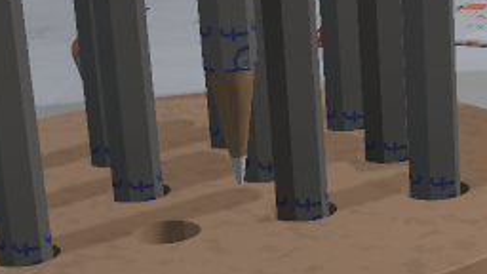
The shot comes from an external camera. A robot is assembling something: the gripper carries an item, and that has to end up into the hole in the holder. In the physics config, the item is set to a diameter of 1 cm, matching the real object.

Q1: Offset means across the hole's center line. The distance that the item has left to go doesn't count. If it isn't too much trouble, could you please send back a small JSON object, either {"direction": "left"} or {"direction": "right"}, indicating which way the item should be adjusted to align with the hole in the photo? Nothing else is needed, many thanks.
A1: {"direction": "left"}
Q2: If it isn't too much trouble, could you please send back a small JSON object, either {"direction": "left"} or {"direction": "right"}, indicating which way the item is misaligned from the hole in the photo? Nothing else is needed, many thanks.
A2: {"direction": "right"}
